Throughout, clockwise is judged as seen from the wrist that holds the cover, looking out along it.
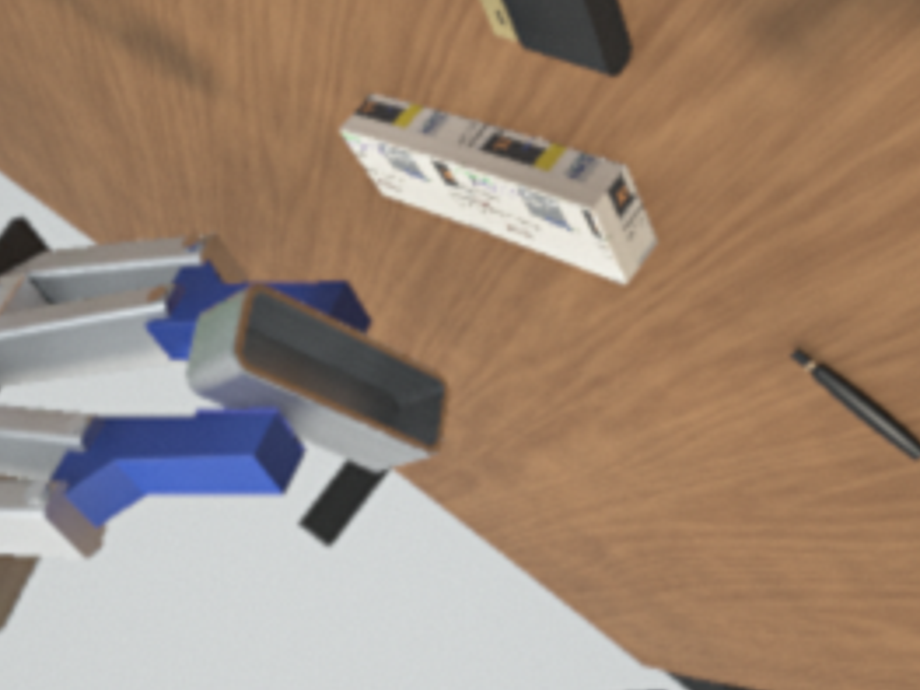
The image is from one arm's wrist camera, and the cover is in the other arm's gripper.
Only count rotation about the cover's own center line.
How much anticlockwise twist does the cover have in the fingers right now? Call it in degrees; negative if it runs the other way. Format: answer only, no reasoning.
-17
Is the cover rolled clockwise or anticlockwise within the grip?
clockwise
